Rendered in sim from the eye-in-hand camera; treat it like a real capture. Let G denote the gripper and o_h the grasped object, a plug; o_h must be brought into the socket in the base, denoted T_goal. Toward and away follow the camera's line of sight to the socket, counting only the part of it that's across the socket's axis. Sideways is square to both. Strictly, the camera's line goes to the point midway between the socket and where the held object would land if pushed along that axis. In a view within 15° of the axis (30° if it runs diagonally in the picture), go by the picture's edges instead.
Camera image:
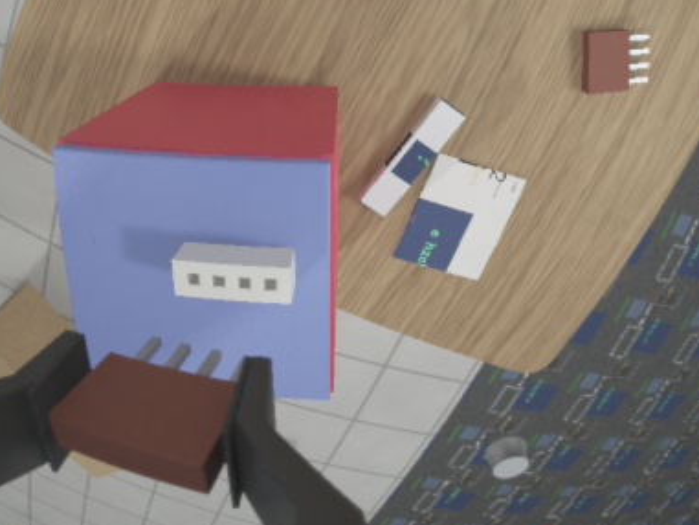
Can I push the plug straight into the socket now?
No. Tilt the plug's back end 8° right and 5° to the near side, pivoting on its tip. Move the plug 1 mm to the far side. Then slide it straight in.

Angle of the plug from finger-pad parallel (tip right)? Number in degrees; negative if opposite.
9

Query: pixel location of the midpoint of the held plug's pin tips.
[201, 350]

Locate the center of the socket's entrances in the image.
[230, 282]

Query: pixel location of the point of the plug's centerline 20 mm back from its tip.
[166, 399]

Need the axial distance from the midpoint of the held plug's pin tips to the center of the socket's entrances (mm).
40 mm

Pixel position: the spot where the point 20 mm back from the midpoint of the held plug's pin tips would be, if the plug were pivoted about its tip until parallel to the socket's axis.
[180, 400]

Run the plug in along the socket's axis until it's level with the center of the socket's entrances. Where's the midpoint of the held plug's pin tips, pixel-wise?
[232, 279]

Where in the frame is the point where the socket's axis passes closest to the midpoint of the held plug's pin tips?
[199, 354]
